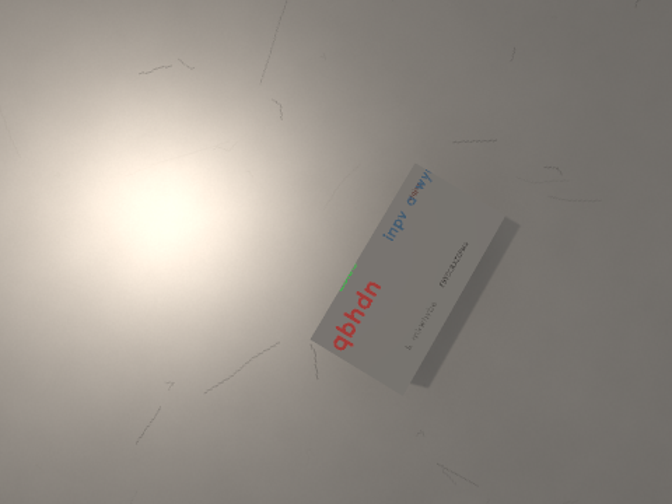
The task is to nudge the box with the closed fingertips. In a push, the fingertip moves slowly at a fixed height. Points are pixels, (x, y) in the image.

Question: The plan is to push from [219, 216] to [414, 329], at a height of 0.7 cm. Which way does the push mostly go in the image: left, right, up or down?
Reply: right

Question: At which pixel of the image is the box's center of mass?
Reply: [407, 275]

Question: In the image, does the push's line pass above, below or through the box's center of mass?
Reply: Below it

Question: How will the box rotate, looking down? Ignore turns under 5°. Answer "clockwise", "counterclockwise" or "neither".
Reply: counterclockwise
